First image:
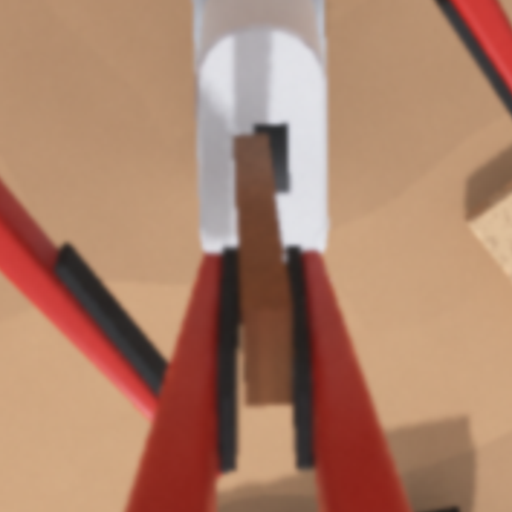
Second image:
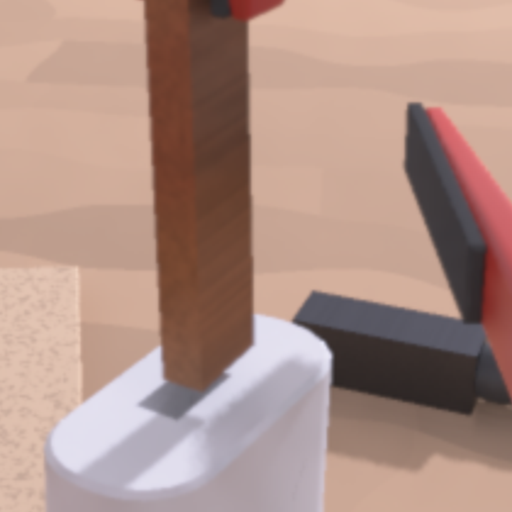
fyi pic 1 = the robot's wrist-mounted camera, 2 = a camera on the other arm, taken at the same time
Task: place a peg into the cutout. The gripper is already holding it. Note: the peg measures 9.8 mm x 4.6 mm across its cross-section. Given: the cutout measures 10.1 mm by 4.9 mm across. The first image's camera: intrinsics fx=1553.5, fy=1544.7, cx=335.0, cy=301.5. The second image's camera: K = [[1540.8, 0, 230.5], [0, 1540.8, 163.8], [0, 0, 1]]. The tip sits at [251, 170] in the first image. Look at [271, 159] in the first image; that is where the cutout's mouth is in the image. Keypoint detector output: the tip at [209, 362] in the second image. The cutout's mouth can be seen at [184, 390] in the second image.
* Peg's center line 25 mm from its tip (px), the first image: [256, 226]
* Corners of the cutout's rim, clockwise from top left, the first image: [252, 123], [289, 122], [290, 194], [253, 194]
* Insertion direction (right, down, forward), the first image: [-0.05, -0.39, 0.92]
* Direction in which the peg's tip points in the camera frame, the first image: [-0.07, -0.35, 0.93]
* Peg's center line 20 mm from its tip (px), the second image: [203, 177]
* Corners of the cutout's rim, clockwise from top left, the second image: [135, 405], [191, 361], [232, 375], [177, 420]
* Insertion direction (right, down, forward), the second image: [-0.02, 0.92, 0.39]
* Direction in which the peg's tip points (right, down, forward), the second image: [0.02, 0.91, 0.42]
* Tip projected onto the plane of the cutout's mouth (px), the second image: [208, 397]
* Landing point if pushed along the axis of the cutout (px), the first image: [251, 160]

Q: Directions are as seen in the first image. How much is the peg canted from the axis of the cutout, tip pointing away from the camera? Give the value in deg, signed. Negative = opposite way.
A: 3

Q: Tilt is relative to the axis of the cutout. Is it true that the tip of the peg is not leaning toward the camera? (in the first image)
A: Yes

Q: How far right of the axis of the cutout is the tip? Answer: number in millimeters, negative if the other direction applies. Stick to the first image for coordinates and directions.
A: -2.7

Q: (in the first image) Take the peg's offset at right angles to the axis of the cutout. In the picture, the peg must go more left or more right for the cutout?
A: More right

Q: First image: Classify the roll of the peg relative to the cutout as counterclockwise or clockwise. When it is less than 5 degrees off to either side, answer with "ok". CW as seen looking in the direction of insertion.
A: ok

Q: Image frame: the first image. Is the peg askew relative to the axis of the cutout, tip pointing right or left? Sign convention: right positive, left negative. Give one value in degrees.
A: -1

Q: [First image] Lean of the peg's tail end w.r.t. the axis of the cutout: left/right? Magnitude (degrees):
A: 1 degree right

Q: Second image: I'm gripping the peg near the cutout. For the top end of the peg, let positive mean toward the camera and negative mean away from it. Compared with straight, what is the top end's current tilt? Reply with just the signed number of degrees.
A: 2

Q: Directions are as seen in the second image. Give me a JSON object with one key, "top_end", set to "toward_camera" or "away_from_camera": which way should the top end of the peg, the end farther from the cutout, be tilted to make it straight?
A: {"top_end": "away_from_camera"}

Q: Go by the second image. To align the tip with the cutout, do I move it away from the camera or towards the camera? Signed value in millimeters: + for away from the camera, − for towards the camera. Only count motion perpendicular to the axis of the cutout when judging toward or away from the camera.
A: 1.3

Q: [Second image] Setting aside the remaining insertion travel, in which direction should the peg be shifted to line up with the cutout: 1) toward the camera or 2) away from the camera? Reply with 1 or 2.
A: 2
